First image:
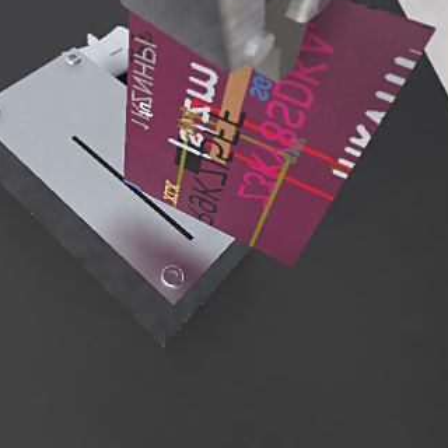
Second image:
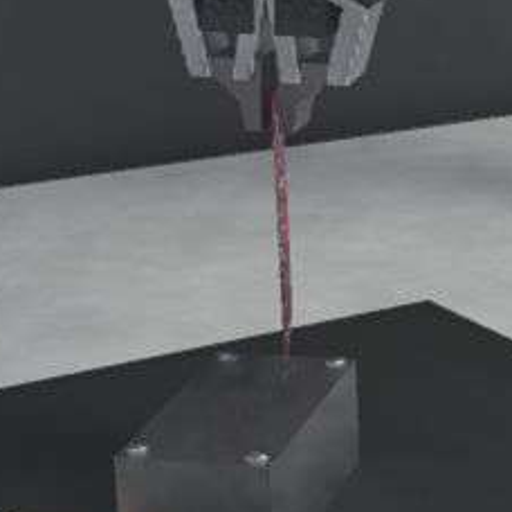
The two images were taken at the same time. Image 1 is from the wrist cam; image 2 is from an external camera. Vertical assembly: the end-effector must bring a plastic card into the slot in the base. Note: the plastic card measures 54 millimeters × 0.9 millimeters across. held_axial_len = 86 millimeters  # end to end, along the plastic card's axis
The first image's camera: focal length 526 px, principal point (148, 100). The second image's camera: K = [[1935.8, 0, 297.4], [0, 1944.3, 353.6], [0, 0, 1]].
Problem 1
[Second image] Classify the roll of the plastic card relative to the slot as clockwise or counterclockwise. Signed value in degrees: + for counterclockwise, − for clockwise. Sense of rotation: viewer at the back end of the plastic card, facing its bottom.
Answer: 15

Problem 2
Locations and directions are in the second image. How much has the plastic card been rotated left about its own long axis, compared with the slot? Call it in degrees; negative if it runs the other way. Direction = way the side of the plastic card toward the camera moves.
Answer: -15

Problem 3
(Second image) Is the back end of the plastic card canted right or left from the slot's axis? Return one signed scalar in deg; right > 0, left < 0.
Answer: 0

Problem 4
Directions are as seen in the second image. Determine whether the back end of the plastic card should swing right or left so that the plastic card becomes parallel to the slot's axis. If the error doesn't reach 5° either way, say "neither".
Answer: neither

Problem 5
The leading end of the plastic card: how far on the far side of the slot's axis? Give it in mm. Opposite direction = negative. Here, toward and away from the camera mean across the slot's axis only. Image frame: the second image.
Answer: 28.0

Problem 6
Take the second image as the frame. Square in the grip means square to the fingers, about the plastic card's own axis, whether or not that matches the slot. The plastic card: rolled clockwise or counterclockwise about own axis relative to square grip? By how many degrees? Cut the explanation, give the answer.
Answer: 16° counterclockwise

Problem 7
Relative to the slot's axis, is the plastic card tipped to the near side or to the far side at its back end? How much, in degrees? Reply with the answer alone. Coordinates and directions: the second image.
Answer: 0°

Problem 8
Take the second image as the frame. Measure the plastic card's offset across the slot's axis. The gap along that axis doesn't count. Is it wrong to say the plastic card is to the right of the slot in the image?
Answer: No

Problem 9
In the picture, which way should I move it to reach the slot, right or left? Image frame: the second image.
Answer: left

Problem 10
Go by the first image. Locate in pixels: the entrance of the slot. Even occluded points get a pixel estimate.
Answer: (128, 184)

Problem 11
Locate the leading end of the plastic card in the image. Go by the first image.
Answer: (204, 221)

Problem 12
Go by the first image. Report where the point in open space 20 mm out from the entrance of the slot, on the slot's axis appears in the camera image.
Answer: (130, 148)

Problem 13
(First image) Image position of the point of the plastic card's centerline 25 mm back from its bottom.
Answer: (217, 173)

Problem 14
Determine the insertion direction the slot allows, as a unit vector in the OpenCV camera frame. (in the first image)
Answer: [-0.06, 0.66, 0.75]

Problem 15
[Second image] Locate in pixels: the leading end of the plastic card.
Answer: (288, 335)

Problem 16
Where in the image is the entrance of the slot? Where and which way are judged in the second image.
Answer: (270, 393)

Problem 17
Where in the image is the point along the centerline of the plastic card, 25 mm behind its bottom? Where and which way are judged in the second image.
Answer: (285, 265)

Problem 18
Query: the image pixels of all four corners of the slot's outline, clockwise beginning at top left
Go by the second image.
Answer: (291, 366), (296, 366), (247, 422), (242, 422)

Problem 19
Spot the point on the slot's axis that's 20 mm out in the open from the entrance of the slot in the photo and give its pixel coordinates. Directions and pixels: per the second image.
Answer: (267, 335)

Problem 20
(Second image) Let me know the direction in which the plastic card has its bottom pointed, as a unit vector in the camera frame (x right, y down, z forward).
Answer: [0.05, 0.94, 0.32]

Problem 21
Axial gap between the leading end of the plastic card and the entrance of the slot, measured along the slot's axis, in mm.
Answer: 10.2 mm

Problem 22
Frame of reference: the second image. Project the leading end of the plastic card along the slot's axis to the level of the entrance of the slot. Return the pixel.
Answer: (290, 364)

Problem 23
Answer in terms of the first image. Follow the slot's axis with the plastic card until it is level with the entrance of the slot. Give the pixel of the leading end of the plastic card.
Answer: (199, 237)
